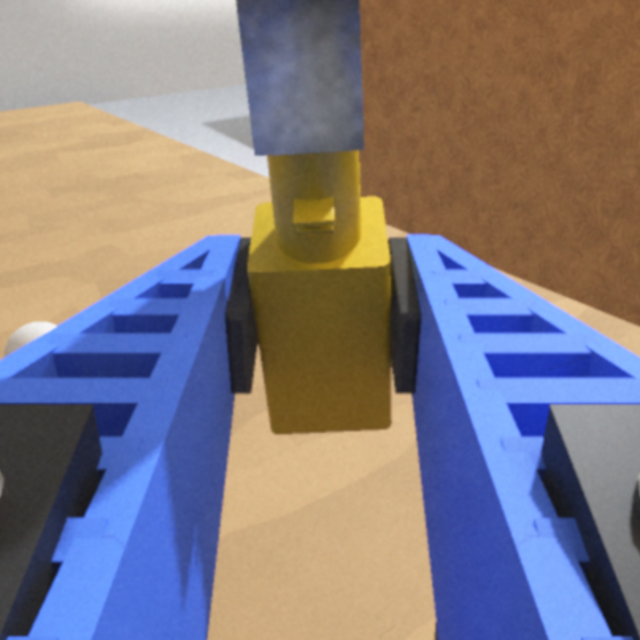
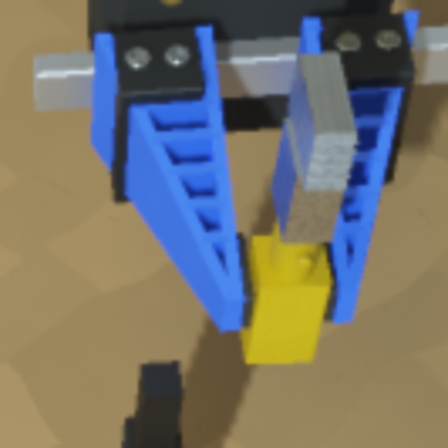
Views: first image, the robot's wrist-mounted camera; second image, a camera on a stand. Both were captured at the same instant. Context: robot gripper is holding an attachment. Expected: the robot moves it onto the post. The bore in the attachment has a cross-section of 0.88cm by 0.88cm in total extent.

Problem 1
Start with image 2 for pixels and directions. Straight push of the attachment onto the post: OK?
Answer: Not yet. Swing the attachment's back end 11° to the near side, pivoting on its lower end. Move the attachment 21.5 mm left and 6.5 mm to the near side. Then guide it straight on.
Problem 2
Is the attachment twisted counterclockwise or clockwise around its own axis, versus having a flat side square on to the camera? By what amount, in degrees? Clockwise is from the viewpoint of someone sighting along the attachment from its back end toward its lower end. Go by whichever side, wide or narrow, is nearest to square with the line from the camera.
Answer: 17° counterclockwise
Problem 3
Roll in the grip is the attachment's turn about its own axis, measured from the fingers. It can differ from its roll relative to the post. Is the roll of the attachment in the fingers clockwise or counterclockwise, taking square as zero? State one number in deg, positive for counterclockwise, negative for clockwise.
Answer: 0
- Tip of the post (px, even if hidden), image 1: (504, 466)
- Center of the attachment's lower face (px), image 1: (330, 392)
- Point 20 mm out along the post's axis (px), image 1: (521, 328)
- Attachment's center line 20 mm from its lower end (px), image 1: (320, 252)
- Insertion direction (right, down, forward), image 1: [0.00, 0.90, 0.43]
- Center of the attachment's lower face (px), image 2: (275, 338)
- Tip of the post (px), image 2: (162, 379)
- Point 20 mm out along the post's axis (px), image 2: (168, 328)
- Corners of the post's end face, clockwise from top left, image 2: (140, 363), (179, 360), (183, 394), (144, 397)
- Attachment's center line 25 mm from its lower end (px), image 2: (293, 251)
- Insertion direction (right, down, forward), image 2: [0.02, 0.36, 0.93]
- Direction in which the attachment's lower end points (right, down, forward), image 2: [-0.02, 0.53, 0.85]
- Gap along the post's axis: 11.7 mm
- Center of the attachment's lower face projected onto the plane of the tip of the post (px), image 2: (268, 367)
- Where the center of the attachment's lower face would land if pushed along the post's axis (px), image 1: (330, 470)
